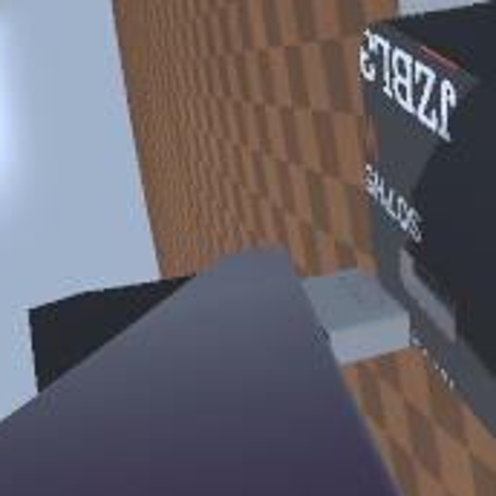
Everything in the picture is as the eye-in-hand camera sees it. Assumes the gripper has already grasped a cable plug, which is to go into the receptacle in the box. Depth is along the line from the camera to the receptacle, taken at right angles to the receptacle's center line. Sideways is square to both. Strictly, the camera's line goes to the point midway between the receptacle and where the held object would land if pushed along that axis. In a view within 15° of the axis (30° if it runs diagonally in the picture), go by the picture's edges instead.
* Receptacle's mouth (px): [426, 292]
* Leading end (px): [385, 305]
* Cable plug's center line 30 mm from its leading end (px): [108, 361]
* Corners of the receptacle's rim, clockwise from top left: [400, 245], [454, 304], [454, 343], [401, 282]
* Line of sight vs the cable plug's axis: 70 degrees
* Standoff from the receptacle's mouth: 4.6 mm
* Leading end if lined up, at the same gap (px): [387, 303]
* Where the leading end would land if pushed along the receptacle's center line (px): [423, 294]
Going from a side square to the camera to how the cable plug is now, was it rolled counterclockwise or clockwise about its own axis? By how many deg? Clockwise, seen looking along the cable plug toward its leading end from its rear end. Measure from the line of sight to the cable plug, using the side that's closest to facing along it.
Clockwise, 31 degrees
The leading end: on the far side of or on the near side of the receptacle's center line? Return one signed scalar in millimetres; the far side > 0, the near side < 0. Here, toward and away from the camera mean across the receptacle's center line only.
1.0
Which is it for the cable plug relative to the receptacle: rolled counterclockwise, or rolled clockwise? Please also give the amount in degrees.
Counterclockwise, 5 degrees
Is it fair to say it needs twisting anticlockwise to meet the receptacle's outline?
No
